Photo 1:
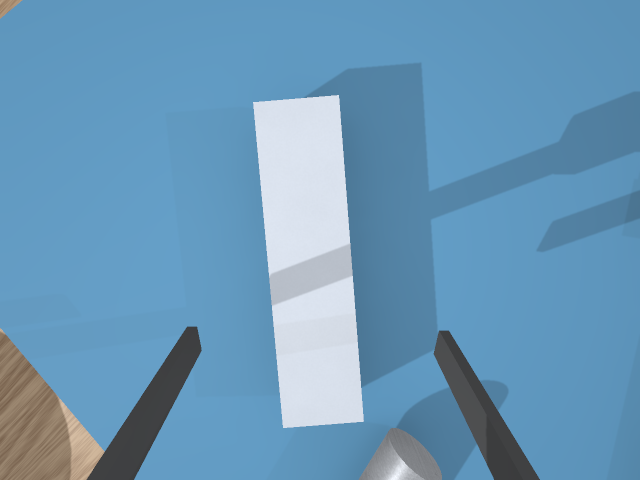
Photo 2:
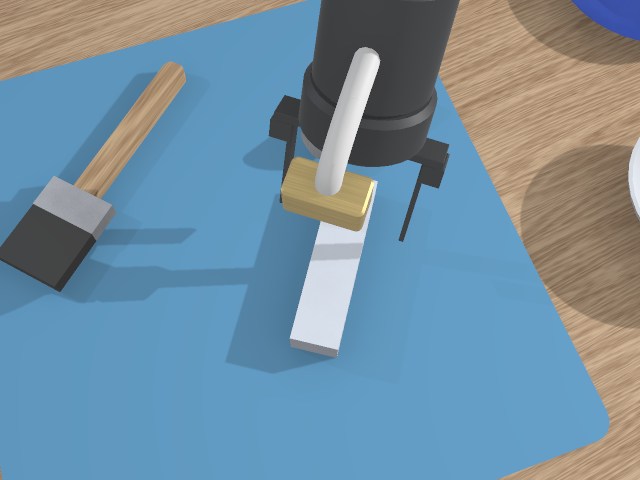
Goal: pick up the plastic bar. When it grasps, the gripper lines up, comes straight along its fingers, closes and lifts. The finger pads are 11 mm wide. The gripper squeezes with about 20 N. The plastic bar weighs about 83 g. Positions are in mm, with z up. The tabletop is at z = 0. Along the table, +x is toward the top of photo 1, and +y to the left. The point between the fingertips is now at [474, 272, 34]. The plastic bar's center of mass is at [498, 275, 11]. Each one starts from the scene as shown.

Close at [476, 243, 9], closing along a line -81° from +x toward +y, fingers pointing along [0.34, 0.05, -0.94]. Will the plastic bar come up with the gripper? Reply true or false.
false

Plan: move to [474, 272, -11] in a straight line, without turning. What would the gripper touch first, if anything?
The table

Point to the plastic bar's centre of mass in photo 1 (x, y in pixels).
[311, 263]

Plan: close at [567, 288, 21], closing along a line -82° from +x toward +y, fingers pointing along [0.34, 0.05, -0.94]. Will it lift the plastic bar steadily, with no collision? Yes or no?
No

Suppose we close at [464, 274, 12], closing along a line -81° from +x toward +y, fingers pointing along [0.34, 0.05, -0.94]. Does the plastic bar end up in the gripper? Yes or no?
Yes

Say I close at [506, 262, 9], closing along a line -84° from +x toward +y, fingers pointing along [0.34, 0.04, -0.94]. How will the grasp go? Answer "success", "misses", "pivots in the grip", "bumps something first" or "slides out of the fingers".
success

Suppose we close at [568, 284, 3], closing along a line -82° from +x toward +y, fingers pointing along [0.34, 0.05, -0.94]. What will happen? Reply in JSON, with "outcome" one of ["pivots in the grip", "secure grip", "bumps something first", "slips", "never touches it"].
{"outcome": "secure grip"}

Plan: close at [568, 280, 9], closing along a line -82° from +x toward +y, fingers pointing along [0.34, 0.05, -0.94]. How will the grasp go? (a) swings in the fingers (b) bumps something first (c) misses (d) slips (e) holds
e

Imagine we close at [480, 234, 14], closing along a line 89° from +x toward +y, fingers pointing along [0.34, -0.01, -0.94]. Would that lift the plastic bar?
No.

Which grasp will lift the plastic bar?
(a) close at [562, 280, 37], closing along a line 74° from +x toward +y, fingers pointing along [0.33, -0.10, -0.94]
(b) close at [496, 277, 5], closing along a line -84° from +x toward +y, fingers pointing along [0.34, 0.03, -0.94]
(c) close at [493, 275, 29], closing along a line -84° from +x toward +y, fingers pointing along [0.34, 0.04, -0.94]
(b)

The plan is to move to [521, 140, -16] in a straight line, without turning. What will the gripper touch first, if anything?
The plastic bar

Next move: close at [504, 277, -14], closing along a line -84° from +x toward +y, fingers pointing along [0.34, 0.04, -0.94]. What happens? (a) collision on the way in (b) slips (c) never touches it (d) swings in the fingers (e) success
a
